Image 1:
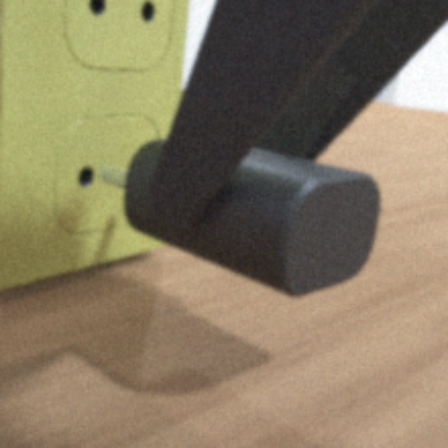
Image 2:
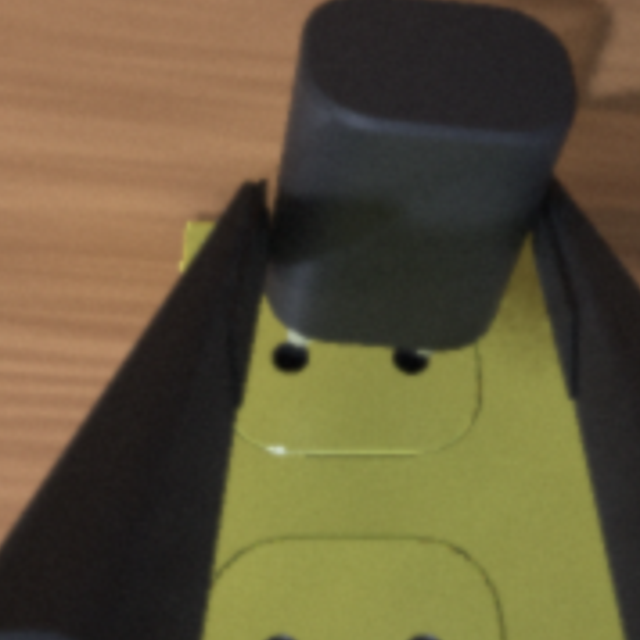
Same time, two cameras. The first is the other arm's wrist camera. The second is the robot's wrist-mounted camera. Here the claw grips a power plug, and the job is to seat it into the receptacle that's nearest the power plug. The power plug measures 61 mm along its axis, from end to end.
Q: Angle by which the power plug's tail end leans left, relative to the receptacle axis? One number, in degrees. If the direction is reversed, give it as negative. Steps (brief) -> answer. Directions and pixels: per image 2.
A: Tip at (363, 339)
50 mm back along its center line: (424, 120)
If it were straight, that would be at (380, 117)
The difference has a component of 43.4 px right
At about 8.09 px/mm, that's 43.4 / 8.09 = 5.4 mm
Its tail end leans asin(5.4 / 50) = 6° that way, so its tip points left
Final answer: -6

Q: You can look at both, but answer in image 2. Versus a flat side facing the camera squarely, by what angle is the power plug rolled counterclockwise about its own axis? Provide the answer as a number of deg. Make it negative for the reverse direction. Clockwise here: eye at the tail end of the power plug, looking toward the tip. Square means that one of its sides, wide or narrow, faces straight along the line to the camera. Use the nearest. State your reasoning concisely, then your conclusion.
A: Across its tip, its midline runs from (287, 333) to (439, 345)
Square to the camera, that would run from (289, 318) to (437, 361)
So it's rolled about 14° counterclockwise
Final answer: +14

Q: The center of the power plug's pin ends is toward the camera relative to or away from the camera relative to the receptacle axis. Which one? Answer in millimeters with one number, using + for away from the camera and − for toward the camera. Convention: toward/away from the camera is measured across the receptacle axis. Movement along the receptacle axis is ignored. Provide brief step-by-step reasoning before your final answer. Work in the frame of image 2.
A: Image 2: tip at (363, 339), receptacle at (350, 357)
Image 1: tip at (132, 171), receptacle at (111, 173)
Let g be the gap along the axis, d the offset away from image 2's camera, and s the offset to the right in image 2
s ≈ 1.8 mm
In image 2 it looks 2.7 mm out along the axis: 0.52 g + 0.85 d - 0.01 s = 2.7
In image 1 it looks 5.2 mm out along the axis: 0.72 g + 0.14 d - 0.68 s = 5.2
Solving: g = 9.4 mm, d = -2.6 mm
Final answer: -2.6

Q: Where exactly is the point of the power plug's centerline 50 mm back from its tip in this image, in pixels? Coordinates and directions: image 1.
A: (289, 220)

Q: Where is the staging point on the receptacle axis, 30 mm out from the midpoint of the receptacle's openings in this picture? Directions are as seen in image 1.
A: (196, 197)

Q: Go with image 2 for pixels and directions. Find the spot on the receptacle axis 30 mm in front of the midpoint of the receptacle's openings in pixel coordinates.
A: (358, 242)

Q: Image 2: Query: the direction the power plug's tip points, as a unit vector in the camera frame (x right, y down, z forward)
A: [-0.16, 0.73, 0.67]

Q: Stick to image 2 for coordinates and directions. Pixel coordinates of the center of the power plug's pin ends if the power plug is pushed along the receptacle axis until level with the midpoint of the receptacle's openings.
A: (361, 372)

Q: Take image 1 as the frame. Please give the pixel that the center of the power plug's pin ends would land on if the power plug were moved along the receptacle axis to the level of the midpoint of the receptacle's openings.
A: (108, 164)

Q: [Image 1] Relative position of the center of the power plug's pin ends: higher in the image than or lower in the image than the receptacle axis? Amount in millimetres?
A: Higher, 2.1 mm
